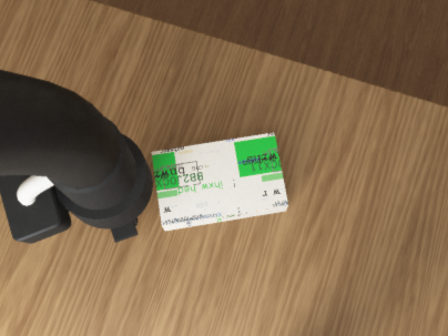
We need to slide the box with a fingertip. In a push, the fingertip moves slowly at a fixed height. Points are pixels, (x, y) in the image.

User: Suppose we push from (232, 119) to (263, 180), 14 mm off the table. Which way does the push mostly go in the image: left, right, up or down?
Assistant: down

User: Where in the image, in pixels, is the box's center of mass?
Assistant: (219, 181)

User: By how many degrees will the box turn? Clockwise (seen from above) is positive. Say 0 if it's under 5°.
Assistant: 36
